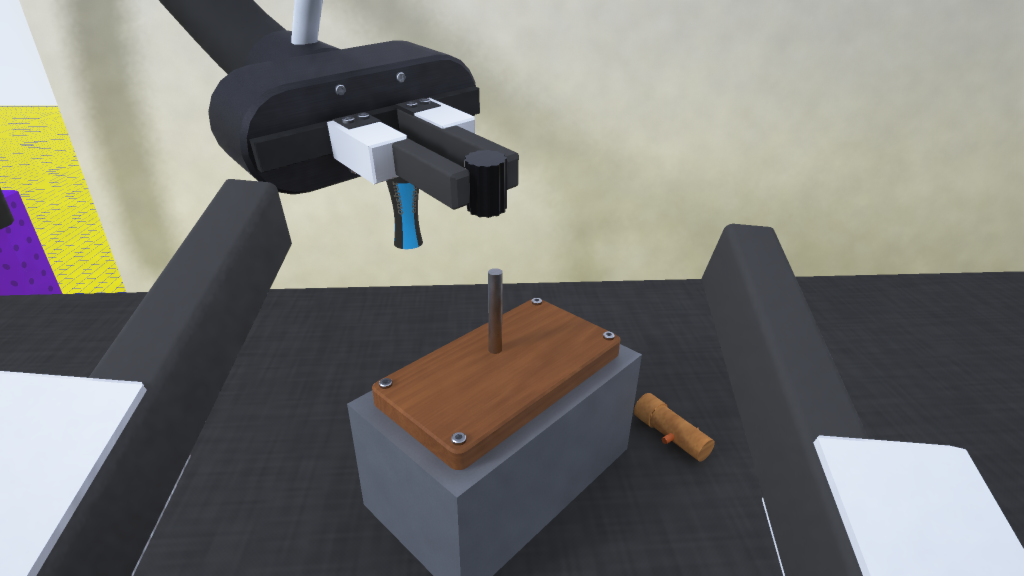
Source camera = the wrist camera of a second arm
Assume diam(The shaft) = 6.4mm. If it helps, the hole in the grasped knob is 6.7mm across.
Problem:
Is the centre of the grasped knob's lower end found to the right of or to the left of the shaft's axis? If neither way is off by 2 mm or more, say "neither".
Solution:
Left
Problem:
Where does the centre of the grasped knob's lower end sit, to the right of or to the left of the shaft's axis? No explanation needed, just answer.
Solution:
Left
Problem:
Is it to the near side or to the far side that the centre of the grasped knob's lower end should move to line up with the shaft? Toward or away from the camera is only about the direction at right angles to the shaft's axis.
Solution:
Near side
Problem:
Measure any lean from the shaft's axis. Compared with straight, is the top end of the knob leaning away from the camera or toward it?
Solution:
Toward
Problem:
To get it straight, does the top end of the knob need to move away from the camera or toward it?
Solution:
Away
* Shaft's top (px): [495, 271]
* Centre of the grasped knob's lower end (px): [486, 208]
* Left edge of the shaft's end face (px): [487, 271]
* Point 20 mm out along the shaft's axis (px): [495, 229]
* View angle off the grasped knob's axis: 62°
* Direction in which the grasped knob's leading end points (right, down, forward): [0.00, 0.81, 0.59]
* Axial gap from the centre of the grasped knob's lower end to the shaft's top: 23 mm
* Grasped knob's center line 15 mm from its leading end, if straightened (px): [486, 174]
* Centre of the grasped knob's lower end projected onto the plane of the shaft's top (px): [487, 256]
